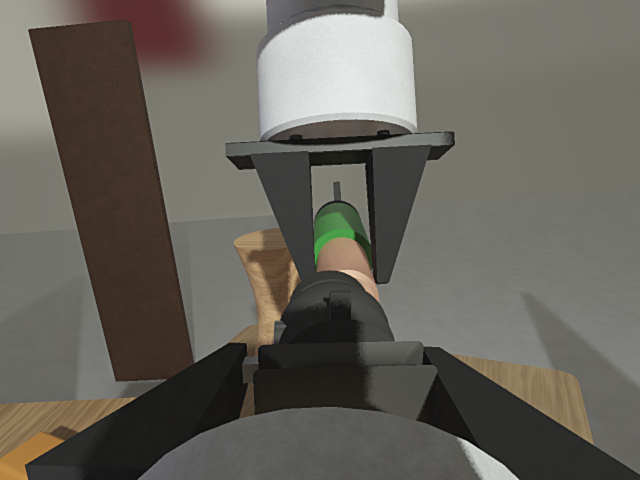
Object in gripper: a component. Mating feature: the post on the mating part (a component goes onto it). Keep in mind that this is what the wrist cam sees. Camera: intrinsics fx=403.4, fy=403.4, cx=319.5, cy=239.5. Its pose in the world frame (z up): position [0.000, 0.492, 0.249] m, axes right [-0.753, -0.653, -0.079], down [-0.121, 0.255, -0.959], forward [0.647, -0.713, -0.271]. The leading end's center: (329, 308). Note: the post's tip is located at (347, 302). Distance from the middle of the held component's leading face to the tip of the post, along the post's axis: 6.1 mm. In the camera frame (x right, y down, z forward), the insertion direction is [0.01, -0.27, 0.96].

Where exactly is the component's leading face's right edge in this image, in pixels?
(369, 304)
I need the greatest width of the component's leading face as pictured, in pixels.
81 px
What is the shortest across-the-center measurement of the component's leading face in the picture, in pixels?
74 px
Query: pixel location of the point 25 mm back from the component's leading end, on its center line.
(334, 341)
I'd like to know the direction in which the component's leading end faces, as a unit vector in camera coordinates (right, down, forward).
[-0.05, -0.26, 0.96]
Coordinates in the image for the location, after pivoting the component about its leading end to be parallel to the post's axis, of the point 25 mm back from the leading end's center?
(329, 342)
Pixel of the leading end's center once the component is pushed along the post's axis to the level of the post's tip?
(329, 301)
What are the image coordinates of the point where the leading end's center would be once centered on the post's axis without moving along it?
(347, 308)
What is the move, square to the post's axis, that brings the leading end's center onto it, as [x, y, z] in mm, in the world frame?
[-5.3, -4.5, -0.7]
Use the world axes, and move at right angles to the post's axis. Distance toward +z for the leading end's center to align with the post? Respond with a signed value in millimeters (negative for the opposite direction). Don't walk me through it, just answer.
-0.7
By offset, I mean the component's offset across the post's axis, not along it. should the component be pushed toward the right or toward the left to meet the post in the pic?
toward the right
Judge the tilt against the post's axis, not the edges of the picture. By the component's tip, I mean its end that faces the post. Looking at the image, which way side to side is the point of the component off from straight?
Left
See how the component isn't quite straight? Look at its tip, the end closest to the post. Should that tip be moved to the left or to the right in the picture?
Right
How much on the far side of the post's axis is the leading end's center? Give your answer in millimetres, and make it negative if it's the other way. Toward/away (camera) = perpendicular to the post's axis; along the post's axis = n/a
-0.7
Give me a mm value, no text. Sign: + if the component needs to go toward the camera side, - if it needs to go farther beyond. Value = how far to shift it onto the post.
-0.7
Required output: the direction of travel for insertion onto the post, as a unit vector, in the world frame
[0.64, -0.76, -0.01]
